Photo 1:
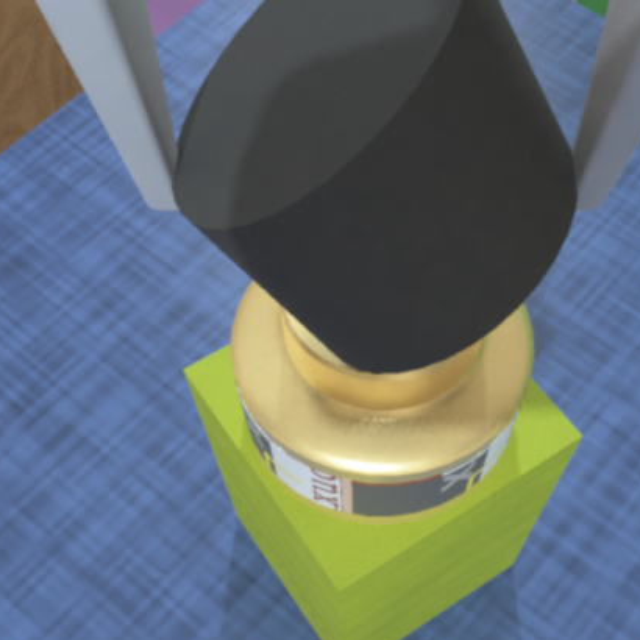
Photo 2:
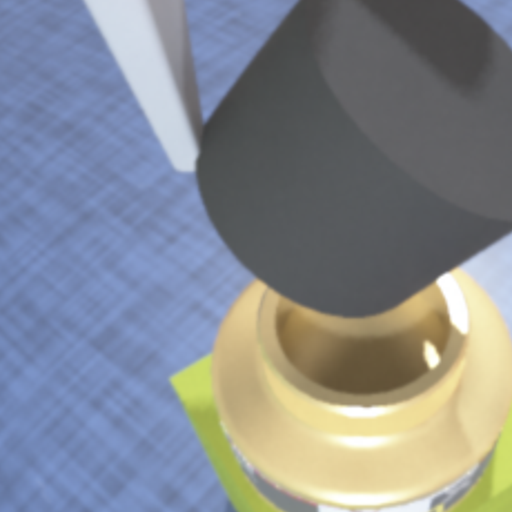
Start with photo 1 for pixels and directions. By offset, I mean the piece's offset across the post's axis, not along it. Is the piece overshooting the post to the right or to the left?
right

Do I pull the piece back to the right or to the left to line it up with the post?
left

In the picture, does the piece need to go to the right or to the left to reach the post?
It needs to go to the left.

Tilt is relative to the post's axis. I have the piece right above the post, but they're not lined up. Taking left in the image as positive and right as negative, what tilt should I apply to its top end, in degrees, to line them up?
-35°

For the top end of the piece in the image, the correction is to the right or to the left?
right

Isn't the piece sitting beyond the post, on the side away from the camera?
No
